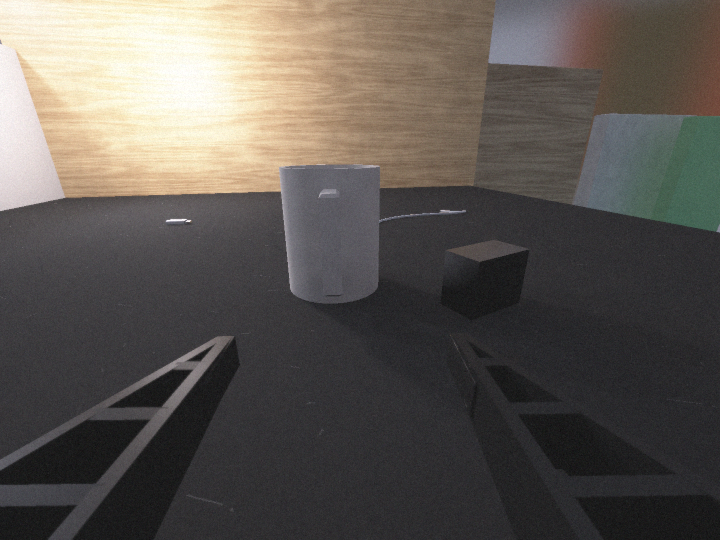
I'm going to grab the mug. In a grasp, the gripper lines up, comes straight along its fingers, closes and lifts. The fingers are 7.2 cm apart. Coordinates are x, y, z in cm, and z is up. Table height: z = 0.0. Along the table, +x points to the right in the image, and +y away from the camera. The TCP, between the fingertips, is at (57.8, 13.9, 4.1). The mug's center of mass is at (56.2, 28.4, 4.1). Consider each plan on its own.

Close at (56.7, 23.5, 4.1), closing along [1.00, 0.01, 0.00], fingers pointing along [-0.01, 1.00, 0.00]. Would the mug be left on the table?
No

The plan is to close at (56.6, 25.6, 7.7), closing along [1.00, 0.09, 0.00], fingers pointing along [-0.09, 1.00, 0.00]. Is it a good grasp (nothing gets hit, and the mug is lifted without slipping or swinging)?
Yes.

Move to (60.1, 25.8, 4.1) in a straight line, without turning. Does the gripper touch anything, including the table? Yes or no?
Yes

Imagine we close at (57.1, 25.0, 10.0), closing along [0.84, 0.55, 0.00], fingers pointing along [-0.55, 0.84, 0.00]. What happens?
The fingers miss it, and close on air.

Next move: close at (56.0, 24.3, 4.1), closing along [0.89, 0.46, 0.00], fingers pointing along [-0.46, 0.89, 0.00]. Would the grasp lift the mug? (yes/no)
yes

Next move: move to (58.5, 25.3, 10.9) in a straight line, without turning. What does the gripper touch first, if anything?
Nothing

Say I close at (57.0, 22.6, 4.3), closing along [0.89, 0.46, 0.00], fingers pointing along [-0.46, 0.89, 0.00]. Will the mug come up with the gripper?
No

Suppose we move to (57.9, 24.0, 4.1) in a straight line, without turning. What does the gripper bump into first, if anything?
Nothing

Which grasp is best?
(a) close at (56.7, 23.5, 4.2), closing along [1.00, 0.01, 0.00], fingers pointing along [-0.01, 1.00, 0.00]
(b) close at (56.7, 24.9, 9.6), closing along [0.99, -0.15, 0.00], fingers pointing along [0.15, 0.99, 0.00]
(a)

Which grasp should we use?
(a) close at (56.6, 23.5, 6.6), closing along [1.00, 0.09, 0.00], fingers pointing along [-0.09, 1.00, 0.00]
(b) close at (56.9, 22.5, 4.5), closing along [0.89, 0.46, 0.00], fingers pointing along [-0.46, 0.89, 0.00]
(a)
